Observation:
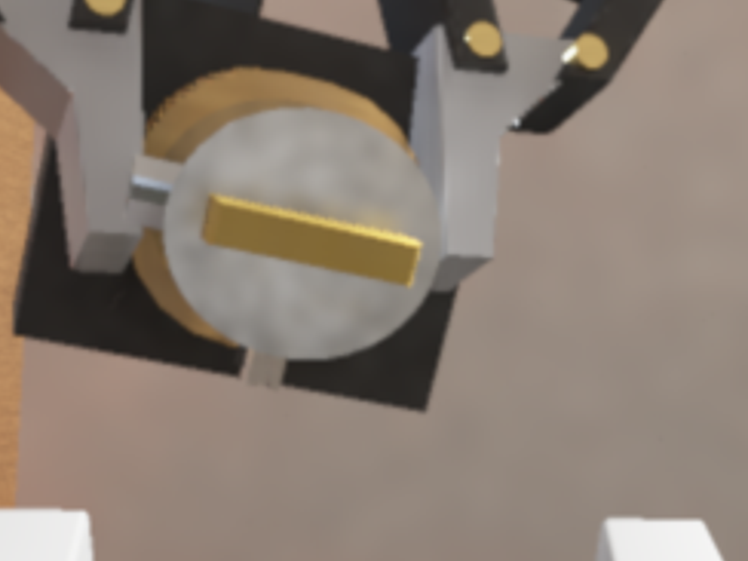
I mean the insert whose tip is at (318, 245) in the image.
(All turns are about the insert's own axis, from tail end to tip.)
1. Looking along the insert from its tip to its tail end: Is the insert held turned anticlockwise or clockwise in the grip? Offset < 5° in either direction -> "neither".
Clockwise
